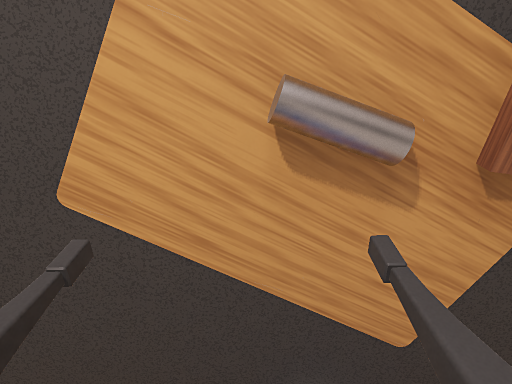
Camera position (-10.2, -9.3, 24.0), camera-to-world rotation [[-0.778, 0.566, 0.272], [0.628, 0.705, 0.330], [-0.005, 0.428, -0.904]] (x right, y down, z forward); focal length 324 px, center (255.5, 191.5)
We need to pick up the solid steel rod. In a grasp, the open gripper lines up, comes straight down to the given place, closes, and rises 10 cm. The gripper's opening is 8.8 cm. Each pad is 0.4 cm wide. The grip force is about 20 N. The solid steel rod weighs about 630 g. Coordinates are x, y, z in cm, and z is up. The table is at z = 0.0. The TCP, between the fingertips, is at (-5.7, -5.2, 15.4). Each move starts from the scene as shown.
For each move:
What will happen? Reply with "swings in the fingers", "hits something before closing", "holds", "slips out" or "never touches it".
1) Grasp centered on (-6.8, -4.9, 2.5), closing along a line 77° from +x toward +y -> never touches it
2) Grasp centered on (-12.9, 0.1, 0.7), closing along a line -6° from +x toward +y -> swings in the fingers
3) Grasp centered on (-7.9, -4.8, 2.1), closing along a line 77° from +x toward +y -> slips out
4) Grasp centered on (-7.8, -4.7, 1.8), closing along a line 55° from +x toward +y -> slips out
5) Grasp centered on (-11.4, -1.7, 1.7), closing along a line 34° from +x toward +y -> holds
